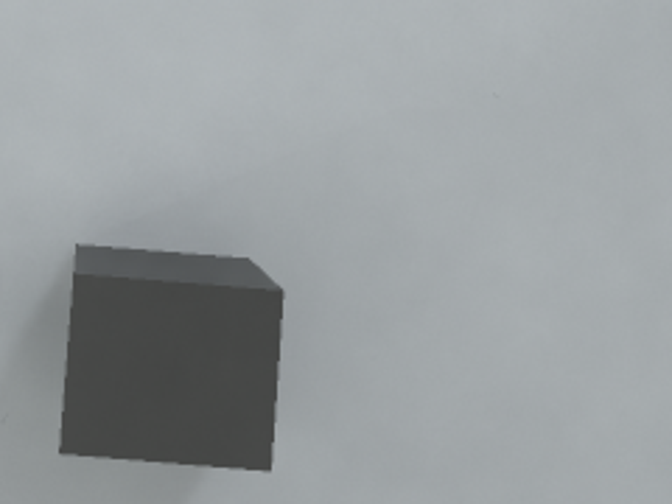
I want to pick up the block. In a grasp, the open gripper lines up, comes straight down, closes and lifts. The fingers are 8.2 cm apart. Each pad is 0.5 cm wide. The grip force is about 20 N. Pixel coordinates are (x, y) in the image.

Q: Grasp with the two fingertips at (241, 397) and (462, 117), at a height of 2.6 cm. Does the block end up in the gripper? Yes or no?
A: No
